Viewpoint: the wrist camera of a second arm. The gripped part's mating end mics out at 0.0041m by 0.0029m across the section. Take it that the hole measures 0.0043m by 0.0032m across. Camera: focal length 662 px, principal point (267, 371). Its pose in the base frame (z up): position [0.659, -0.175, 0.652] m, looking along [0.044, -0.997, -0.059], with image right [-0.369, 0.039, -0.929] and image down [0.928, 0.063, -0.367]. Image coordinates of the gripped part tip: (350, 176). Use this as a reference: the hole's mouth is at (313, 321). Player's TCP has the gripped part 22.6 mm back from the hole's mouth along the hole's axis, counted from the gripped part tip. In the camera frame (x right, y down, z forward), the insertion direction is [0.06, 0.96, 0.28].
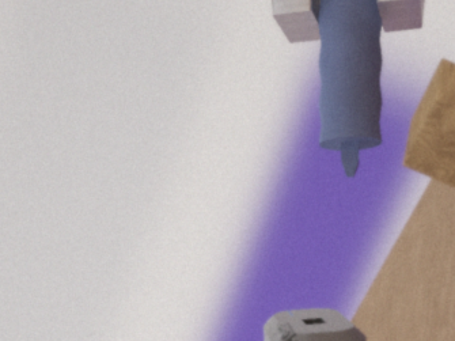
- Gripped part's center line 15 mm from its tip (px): (350, 82)
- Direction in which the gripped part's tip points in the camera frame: [0.02, 0.99, 0.12]
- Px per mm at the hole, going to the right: 6.0
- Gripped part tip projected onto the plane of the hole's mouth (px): (352, 310)
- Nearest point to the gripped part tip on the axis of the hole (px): (308, 179)
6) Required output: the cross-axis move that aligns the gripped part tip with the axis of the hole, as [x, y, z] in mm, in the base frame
[4.7, 6.8, 6.4]
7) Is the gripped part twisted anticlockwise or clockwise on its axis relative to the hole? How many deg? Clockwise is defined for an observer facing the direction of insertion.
15° clockwise
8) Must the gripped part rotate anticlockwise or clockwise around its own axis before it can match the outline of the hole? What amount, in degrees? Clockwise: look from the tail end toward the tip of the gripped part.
15° anticlockwise
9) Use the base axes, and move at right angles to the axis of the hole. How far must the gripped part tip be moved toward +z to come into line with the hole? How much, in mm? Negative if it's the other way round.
6.4
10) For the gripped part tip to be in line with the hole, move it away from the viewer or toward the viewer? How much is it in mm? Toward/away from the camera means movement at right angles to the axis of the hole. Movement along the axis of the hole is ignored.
8.0 mm toward
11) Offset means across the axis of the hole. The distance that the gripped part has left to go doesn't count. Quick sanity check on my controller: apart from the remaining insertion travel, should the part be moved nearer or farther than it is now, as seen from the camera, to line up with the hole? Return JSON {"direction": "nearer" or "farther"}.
{"direction": "nearer"}
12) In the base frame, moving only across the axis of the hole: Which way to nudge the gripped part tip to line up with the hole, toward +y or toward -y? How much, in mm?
6.8 mm +y
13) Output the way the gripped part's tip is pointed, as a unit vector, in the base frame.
[0.92, -0.06, -0.39]
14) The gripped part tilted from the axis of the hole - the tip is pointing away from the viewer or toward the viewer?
Toward
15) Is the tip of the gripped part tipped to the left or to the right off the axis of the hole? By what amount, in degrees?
1° left
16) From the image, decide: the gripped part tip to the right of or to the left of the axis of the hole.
Right
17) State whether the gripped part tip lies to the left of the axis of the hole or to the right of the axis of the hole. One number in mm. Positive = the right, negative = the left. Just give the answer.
6.7
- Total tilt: 9°
